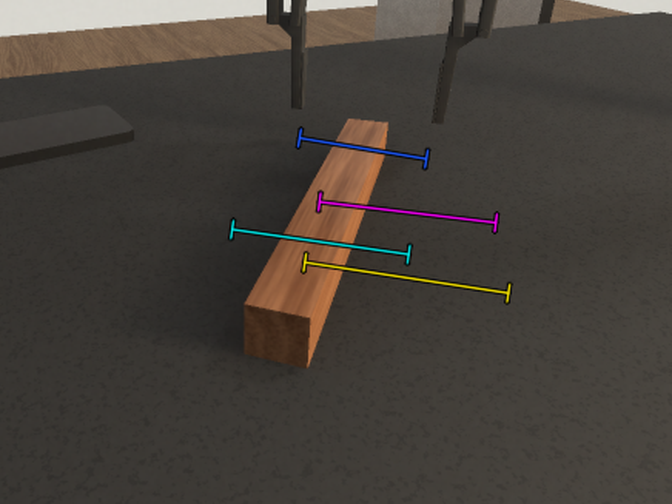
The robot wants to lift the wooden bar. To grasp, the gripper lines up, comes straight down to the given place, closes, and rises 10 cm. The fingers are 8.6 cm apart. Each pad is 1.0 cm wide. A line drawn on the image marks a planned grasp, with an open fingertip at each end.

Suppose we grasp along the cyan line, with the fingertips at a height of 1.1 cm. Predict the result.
It's held firmly, and lifts cleanly.
